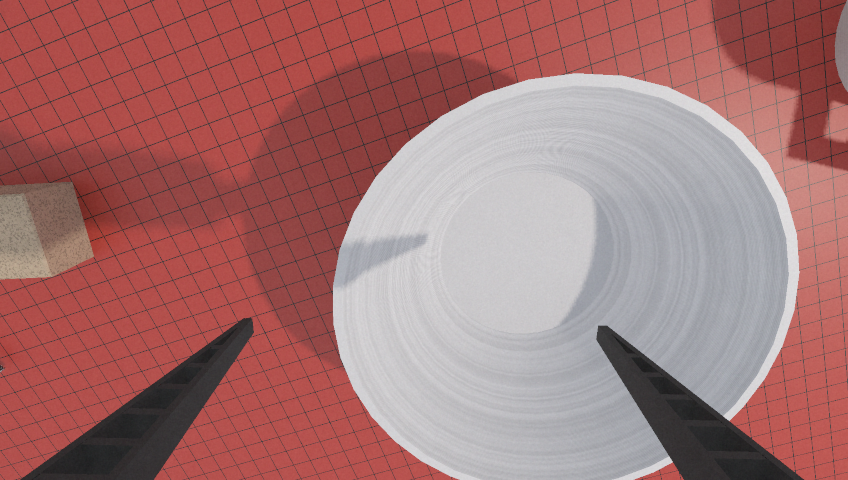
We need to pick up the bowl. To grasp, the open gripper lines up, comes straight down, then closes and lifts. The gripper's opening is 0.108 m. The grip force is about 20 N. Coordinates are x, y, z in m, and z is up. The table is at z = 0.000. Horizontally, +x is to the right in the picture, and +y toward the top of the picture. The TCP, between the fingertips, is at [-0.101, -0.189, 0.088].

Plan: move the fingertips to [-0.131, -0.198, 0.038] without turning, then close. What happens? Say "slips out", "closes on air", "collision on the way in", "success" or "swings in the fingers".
swings in the fingers

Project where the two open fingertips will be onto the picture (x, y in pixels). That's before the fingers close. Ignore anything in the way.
[230, 285] and [484, 290]

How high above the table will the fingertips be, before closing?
0.038 m

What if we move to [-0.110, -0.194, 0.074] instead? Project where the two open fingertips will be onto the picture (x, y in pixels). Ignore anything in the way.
[244, 316] and [556, 323]

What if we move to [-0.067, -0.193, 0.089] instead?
[362, 339] and [707, 346]
